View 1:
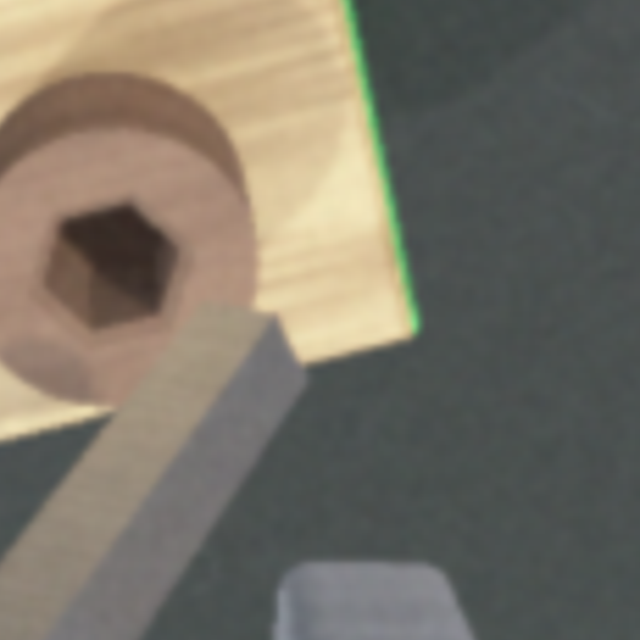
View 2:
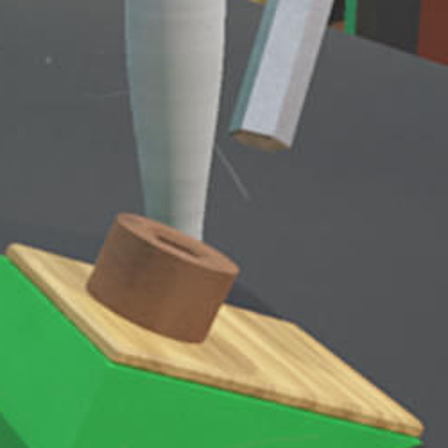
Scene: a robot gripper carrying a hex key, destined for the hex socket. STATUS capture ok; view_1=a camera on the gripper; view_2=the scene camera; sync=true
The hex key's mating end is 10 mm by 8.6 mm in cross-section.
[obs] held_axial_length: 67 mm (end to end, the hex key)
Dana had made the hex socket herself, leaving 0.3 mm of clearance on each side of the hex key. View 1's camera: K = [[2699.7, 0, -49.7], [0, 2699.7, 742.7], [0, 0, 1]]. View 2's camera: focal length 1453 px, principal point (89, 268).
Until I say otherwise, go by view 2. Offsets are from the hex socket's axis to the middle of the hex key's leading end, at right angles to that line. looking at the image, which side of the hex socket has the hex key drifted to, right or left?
right
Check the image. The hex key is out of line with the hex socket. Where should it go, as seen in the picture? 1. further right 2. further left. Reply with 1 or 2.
2
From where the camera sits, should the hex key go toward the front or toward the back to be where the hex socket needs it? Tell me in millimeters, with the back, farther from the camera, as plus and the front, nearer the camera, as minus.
+6.5 mm
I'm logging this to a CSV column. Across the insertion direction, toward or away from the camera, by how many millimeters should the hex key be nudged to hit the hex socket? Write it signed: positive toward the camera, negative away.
-6.5
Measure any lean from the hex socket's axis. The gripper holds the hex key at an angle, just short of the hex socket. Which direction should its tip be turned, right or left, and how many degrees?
Left, 8 degrees
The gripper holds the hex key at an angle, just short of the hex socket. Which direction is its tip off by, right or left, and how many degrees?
Right, 8 degrees
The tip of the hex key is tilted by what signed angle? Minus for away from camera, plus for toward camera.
+19°
